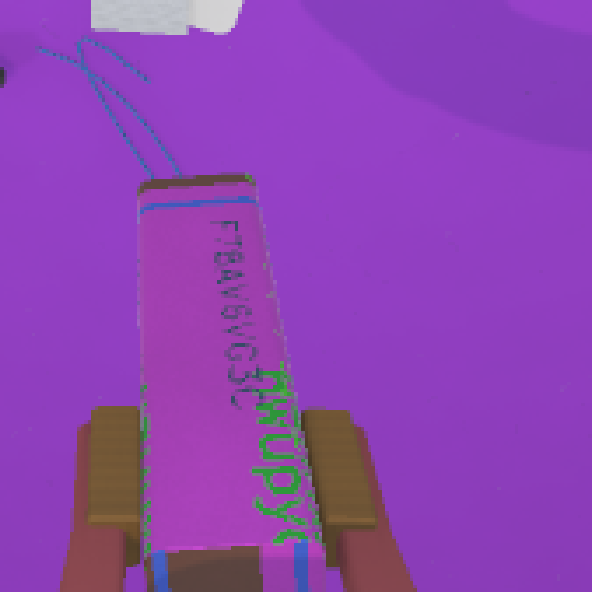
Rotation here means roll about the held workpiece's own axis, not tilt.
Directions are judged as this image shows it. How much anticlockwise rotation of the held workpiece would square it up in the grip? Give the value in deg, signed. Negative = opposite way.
-6

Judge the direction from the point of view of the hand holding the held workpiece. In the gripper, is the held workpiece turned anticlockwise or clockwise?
anticlockwise

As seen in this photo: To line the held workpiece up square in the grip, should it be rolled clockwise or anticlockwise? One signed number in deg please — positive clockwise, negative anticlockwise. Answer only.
6

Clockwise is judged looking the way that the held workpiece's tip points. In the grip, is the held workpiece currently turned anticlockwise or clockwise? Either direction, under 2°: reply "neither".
anticlockwise

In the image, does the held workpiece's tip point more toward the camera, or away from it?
away
